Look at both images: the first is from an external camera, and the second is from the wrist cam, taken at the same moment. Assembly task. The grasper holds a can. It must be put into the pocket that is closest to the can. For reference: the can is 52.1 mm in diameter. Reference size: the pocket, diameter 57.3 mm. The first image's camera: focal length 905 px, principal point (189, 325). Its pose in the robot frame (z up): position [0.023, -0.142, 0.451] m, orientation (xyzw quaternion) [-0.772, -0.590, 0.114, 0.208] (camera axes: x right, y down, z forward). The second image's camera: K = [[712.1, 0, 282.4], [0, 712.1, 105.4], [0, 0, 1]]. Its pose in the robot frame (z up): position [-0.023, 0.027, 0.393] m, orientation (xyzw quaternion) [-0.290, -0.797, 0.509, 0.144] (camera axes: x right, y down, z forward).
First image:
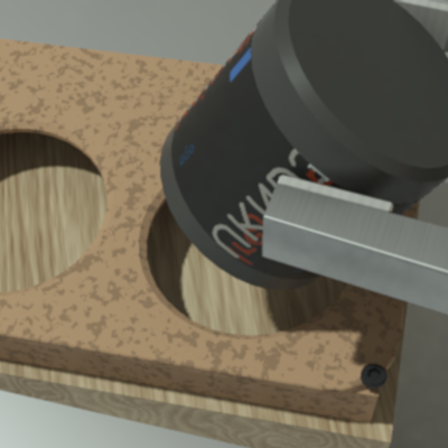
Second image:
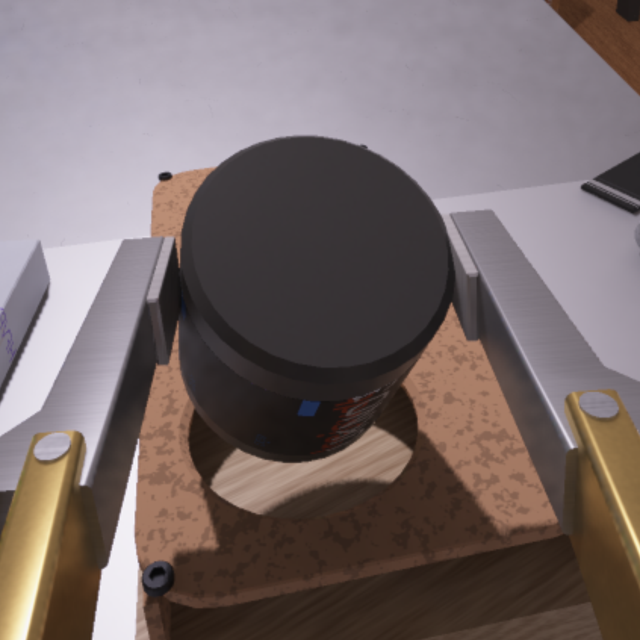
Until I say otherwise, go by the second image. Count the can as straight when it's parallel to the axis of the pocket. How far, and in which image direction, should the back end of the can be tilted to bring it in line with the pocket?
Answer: 9° to the left
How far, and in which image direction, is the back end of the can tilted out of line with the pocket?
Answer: 9° to the right
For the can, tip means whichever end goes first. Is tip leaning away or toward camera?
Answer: away
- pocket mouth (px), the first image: (251, 239)
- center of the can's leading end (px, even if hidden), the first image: (247, 201)
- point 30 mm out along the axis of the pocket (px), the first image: (251, 169)
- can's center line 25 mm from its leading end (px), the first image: (306, 144)
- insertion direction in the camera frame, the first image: [0.06, 0.48, 0.88]
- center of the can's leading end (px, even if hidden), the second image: (287, 348)
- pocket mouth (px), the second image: (301, 414)
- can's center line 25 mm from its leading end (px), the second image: (301, 303)
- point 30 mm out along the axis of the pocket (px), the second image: (291, 312)
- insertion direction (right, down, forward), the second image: [0.09, 0.94, 0.32]
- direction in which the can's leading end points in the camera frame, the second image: [-0.12, 0.65, 0.75]
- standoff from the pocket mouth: 20 mm
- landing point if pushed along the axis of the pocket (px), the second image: (293, 413)
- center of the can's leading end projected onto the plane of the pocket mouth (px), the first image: (247, 245)
